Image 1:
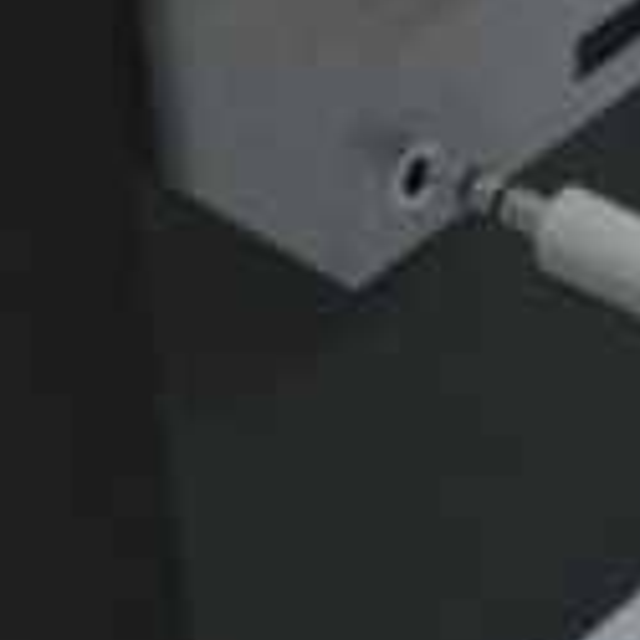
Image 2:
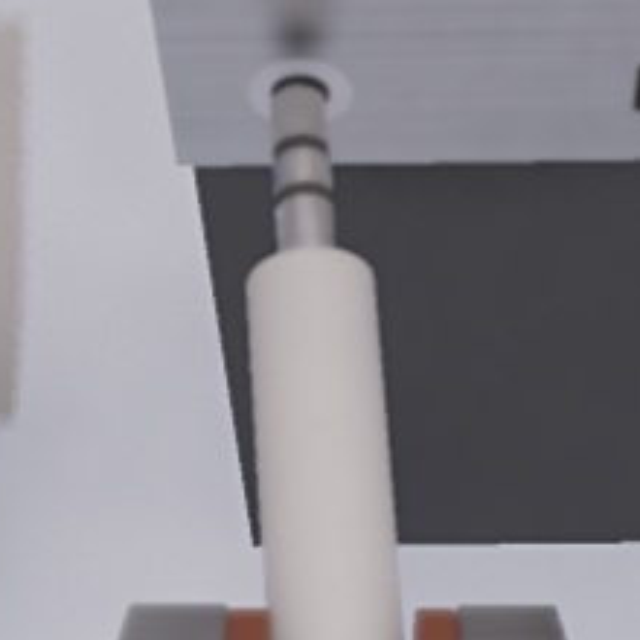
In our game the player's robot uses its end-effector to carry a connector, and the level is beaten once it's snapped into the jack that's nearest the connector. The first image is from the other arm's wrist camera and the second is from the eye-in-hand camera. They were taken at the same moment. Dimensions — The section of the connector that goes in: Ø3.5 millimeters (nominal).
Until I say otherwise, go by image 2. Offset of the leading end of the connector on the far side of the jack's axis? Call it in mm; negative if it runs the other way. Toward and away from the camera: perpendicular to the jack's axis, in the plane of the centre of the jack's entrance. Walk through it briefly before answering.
Image 2: tip at [296, 97], jack at [300, 92]
Image 1: tip at [433, 166], jack at [417, 175]
Let g be the gap along the axis, d the offset away from image 2's camera, and s the offset to the right in image 2
s ≈ -0.2 mm
In image 2 it looks 0.3 mm out along the axis: 0.79 g + 0.61 d = 0.3
In image 1 it looks -1.4 mm across the axis (down is positive): 0.7 d - 0.71 s = -1.4
Solving: g = 2.1 mm, d = -2.2 mm
Final answer: -2.2
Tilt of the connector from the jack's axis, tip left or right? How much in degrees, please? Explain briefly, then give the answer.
Tip at [296, 97]
30 mm back along its center line: [327, 518]
If it were straight, that would be at [291, 520]
The difference has a component of 36.0 px right
At about 17.42 px/mm, that's 36.0 / 17.42 = 2.1 mm
Its rear end leans asin(2.1 / 30) = 4° that way, so its tip points left
Final answer: left, 4°
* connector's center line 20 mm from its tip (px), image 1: [616, 254]
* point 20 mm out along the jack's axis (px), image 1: [588, 272]
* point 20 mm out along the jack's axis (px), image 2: [297, 359]
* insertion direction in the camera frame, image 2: [0.00, -0.91, 0.42]
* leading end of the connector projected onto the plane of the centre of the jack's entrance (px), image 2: [297, 70]
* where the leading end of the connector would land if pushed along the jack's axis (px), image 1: [415, 156]
